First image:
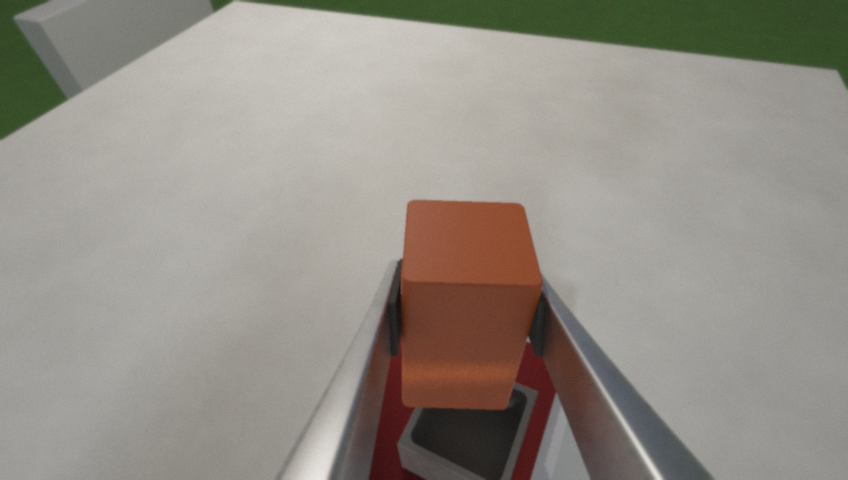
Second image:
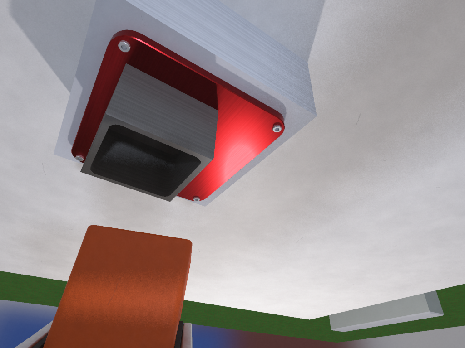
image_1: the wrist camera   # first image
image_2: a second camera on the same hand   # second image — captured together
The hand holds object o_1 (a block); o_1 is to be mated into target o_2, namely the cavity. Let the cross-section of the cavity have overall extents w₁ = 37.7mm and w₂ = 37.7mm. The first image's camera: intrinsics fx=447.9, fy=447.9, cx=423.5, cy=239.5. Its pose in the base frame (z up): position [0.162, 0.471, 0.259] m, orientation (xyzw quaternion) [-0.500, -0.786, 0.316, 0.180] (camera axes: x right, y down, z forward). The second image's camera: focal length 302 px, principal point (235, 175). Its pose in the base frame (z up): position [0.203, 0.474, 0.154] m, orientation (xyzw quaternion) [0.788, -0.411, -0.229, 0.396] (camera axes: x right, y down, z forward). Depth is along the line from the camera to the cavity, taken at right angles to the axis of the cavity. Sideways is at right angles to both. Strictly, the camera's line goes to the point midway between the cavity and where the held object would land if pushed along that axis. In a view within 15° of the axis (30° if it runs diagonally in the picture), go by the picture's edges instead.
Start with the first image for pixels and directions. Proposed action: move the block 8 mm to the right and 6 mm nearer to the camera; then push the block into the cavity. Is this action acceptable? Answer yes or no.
No. Swing the block's rear end 3° to the left and 7° nearer to the camera, pivoting on its leading end. Roll it 25° clockwise, as seen from its rear end. Then make that move, and guide it straight in.
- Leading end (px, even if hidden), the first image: (453, 363)
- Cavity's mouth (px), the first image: (470, 416)
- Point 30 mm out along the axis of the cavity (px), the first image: (473, 384)
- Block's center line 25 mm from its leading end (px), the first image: (459, 318)
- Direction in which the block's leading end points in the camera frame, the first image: [-0.03, 0.76, 0.66]
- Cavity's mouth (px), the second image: (143, 166)
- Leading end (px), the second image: (146, 245)
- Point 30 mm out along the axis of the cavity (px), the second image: (126, 230)
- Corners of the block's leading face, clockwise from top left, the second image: (89, 224), (191, 239), (189, 262), (110, 250)
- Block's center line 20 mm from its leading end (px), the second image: (131, 301)
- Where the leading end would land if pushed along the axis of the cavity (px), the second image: (161, 176)
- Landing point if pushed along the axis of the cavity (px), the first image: (452, 400)
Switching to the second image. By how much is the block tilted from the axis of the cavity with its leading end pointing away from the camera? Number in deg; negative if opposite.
-7
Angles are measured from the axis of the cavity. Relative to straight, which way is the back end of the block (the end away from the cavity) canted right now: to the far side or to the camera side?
Far side
